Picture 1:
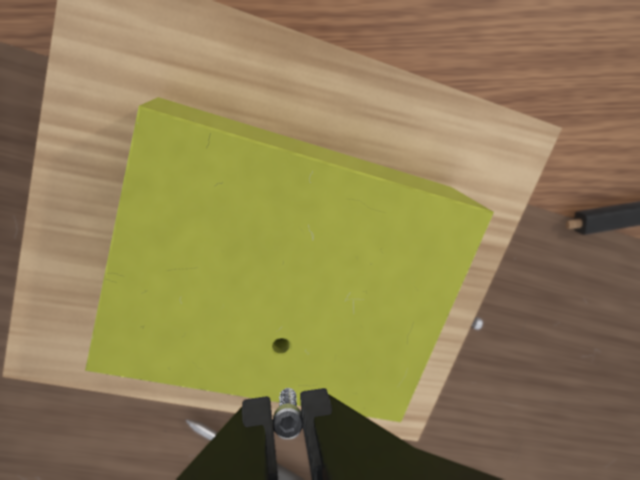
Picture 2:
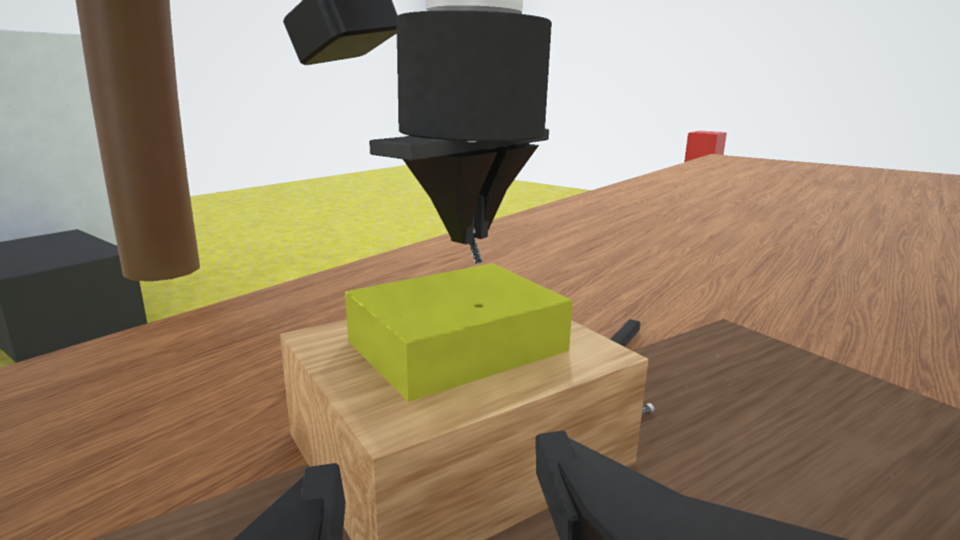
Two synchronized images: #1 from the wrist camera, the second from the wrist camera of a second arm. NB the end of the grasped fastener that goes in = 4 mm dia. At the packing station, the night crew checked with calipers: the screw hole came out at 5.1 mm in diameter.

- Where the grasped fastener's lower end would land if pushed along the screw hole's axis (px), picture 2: (478, 305)
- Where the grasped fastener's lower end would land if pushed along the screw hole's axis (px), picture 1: (280, 346)
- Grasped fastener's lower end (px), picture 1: (288, 395)
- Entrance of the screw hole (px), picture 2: (479, 305)
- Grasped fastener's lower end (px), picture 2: (479, 263)
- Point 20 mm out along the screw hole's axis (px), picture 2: (479, 266)
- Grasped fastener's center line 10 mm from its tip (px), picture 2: (472, 243)
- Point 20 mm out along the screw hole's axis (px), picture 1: (288, 392)
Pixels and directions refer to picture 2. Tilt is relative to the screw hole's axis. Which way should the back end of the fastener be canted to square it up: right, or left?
It should be canted right.
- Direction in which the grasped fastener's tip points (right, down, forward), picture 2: [0.31, 0.94, 0.15]
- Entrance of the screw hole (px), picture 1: (281, 346)
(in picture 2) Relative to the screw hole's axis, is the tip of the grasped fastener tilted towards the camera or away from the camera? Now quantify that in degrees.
9° towards
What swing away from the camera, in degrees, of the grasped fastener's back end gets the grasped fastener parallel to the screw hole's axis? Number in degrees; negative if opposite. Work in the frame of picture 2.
-9
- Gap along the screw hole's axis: 22 mm
